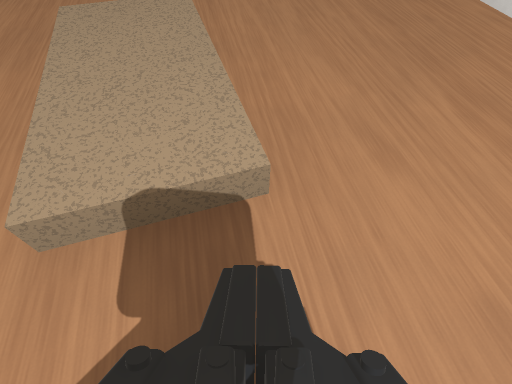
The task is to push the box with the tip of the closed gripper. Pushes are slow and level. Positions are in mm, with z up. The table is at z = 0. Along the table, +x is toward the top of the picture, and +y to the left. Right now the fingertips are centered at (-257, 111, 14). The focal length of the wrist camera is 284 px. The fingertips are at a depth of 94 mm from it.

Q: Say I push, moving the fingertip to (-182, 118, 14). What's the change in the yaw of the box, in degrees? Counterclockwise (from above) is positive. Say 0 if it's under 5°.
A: 7

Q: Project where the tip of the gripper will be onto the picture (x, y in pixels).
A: (241, 138)

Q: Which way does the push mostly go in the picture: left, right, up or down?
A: up

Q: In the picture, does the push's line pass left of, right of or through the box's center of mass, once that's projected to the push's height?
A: Right of it
